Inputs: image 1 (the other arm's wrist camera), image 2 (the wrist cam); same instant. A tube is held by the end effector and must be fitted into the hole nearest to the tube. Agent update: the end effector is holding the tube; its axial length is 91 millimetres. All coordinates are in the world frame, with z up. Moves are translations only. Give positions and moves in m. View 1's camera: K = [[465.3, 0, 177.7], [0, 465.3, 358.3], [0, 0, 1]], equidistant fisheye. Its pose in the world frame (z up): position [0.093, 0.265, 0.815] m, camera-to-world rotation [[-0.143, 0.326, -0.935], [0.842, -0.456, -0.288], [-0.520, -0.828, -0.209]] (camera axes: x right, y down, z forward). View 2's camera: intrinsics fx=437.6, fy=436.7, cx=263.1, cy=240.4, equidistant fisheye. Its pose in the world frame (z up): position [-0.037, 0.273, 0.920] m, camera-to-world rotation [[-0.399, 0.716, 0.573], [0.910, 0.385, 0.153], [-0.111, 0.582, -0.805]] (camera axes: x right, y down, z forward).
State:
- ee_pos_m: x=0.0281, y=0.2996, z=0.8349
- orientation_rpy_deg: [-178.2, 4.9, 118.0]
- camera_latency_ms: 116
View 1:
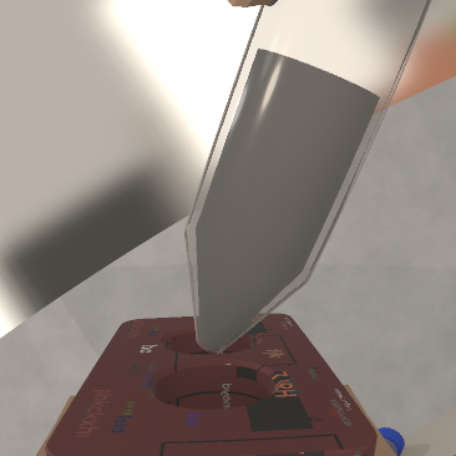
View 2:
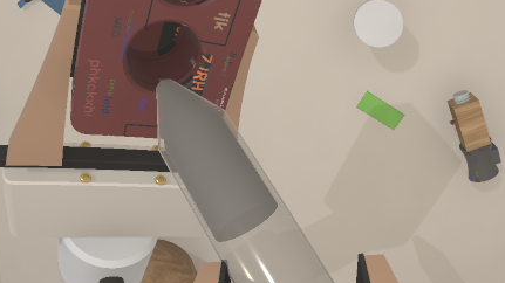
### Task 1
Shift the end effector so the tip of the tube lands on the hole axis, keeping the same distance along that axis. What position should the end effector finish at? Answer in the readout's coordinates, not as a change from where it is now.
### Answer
x=0.0230, y=0.2995, z=0.8349
